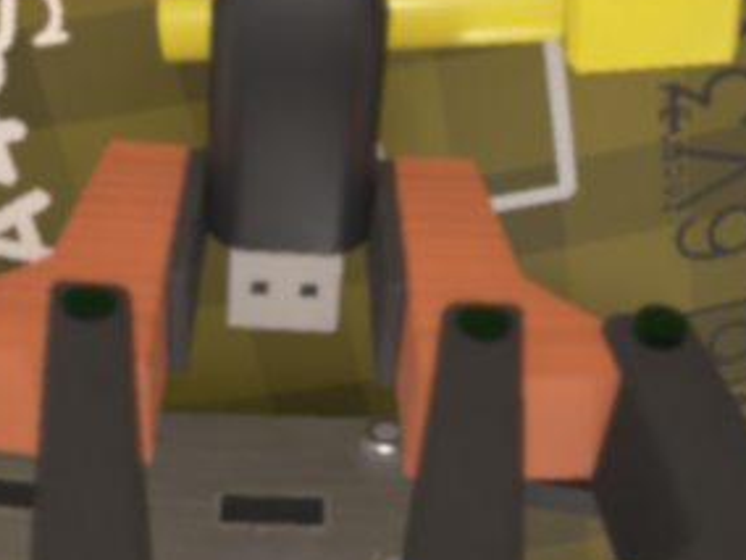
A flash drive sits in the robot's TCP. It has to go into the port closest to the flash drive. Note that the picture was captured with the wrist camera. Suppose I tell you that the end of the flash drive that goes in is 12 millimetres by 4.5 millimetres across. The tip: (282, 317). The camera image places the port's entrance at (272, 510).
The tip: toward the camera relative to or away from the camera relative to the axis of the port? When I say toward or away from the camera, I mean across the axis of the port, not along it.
Away
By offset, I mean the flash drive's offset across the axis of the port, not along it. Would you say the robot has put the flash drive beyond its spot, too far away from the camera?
Yes
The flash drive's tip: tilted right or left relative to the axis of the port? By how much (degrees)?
2° left
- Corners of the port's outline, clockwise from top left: (221, 494), (324, 497), (324, 525), (219, 522)
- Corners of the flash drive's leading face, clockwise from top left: (229, 302), (335, 308), (336, 333), (227, 327)
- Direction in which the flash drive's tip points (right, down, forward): [-0.05, 0.93, 0.37]
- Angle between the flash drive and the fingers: 90°
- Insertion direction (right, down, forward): [-0.02, 0.93, 0.37]
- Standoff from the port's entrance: 24 mm
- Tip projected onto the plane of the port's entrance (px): (280, 465)
